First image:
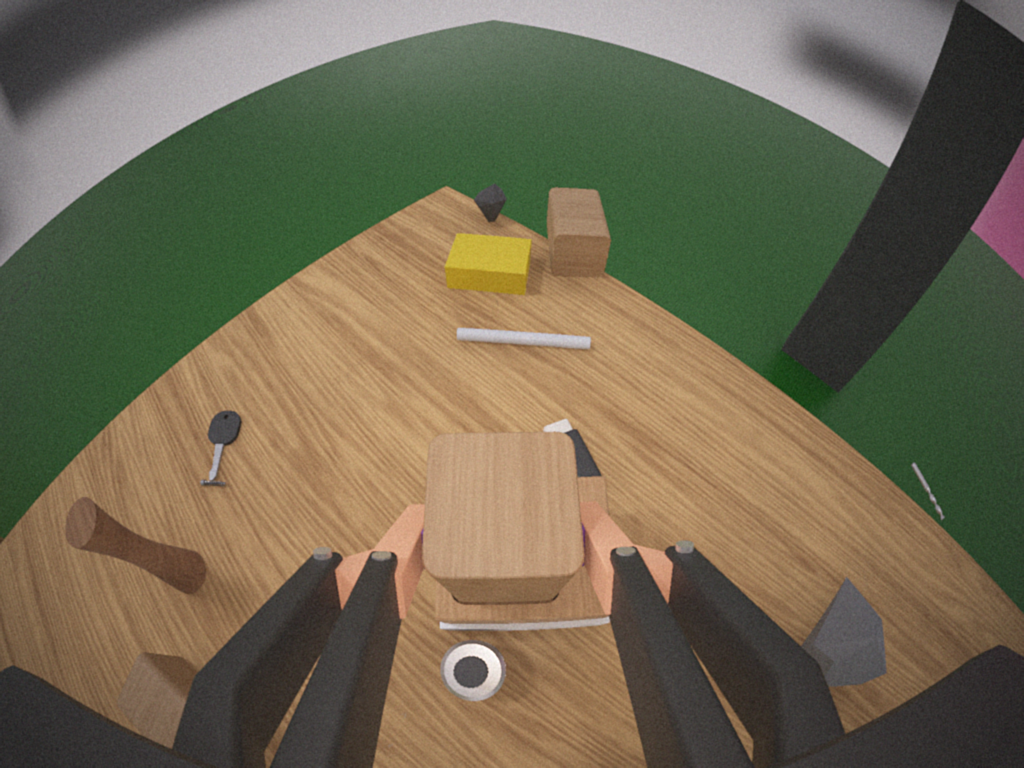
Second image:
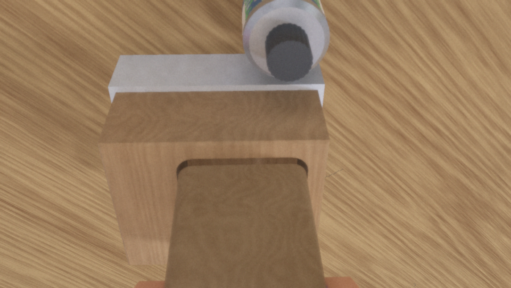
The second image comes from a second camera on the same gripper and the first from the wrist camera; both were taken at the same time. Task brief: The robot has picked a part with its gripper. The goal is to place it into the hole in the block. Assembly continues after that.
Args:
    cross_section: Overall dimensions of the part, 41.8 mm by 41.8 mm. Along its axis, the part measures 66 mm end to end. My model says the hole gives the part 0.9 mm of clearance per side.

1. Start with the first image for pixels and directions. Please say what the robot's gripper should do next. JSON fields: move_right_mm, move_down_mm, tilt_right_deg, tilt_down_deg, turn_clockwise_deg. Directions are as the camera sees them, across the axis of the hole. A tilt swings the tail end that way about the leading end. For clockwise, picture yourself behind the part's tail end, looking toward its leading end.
{"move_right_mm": 0.0, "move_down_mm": 0.2, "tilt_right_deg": 0, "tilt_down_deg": 0, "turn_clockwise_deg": 0}
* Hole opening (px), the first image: (504, 552)
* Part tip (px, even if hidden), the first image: (504, 551)
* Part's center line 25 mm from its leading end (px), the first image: (503, 536)
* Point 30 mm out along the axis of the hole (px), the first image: (504, 534)
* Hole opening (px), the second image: (243, 205)
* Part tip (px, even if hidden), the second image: (243, 209)
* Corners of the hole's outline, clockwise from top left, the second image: (174, 159), (309, 156), (301, 244), (186, 246)
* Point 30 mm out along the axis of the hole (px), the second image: (243, 277)
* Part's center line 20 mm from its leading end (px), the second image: (244, 255)
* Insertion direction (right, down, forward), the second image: [-0.03, -0.63, 0.78]
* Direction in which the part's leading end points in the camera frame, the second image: [-0.04, -0.62, 0.78]
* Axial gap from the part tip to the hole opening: 1.8 mm
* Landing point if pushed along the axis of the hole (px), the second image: (243, 205)
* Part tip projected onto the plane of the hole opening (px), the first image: (504, 552)
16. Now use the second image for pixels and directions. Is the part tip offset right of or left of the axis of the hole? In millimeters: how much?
0.0 mm
